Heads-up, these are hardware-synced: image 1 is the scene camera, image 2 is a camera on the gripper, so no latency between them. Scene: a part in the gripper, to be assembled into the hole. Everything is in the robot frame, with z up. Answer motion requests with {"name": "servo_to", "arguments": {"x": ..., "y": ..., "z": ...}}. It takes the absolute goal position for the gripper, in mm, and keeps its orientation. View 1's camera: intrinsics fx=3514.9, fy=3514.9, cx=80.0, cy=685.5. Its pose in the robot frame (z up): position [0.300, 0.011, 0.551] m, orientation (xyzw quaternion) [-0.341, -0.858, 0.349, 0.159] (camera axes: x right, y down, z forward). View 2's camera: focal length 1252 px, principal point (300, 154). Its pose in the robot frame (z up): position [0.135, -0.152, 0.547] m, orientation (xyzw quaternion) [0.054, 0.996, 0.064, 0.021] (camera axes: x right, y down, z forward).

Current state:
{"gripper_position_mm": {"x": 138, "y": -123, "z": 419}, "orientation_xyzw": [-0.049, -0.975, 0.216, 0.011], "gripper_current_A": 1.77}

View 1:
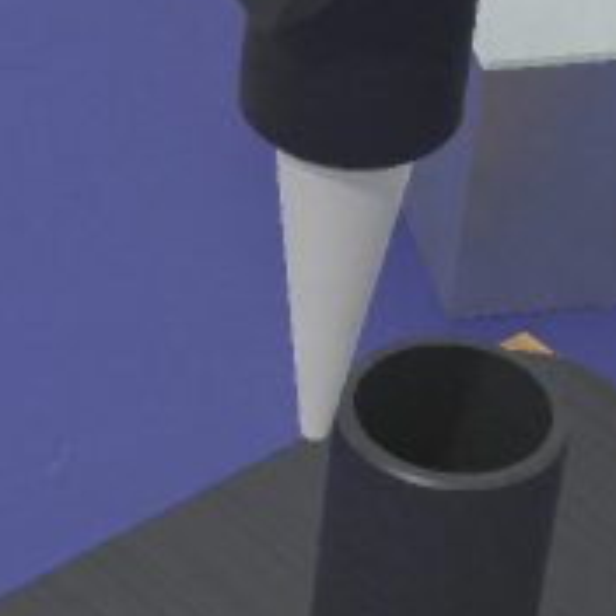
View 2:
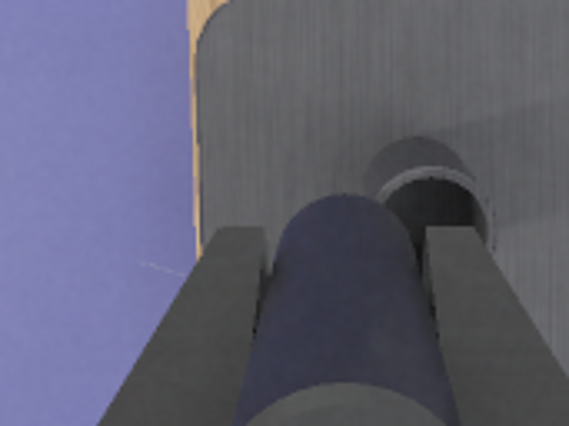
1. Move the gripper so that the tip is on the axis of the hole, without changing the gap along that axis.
{"name": "servo_to", "arguments": {"x": 126, "y": -119, "z": 419}}

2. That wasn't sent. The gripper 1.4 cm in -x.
{"name": "servo_to", "arguments": {"x": 124, "y": -123, "z": 419}}
